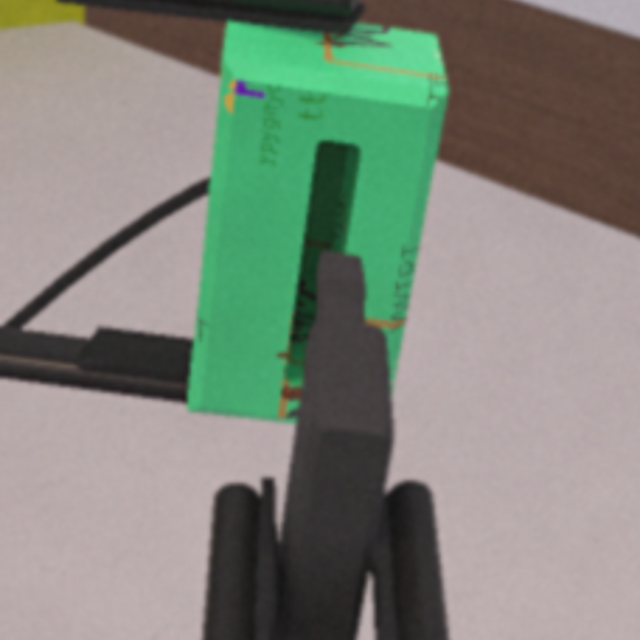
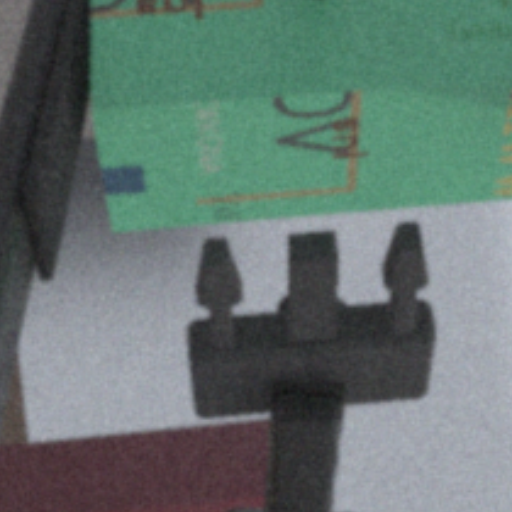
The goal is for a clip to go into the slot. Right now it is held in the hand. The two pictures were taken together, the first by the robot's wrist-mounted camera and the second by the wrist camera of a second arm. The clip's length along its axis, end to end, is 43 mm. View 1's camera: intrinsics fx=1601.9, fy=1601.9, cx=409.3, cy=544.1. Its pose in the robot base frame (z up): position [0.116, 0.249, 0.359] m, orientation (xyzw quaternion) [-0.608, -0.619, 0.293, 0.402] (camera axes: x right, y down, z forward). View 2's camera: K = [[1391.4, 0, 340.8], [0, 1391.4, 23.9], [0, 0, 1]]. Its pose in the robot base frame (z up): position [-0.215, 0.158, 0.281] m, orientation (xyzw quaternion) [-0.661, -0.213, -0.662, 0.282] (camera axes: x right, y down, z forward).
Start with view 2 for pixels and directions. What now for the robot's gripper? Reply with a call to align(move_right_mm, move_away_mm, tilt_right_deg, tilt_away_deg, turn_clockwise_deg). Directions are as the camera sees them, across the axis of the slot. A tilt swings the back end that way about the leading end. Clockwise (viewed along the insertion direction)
align(-0.1, 0.0, 0, 0, 0)

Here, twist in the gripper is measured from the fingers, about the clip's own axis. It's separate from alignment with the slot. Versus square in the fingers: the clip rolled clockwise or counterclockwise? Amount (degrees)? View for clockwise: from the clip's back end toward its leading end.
clockwise, 9°
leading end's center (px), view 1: (323, 373)
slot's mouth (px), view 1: (321, 269)
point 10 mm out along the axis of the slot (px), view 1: (321, 303)
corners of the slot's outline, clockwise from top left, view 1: (317, 138), (362, 145), (324, 388), (283, 383)
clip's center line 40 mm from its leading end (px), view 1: (325, 577)
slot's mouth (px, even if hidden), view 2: (315, 118)
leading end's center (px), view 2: (313, 243)
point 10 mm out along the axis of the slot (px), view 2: (314, 166)
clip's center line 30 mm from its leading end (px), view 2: (311, 350)
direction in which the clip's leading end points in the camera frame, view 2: [0.02, -0.66, -0.75]
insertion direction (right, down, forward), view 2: [0.03, -0.66, -0.75]
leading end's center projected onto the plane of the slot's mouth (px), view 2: (315, 118)
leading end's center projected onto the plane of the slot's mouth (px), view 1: (321, 268)
